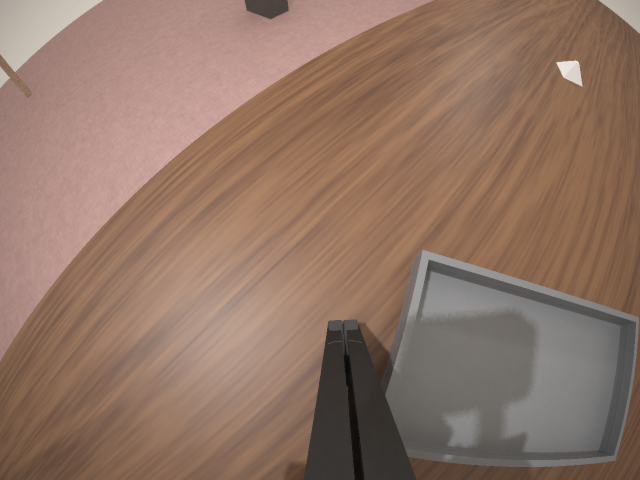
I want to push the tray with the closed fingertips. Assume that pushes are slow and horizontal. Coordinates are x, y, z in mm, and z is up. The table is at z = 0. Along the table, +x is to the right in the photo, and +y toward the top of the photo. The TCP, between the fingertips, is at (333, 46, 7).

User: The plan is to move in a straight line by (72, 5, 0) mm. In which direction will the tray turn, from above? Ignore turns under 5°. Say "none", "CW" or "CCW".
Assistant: CW
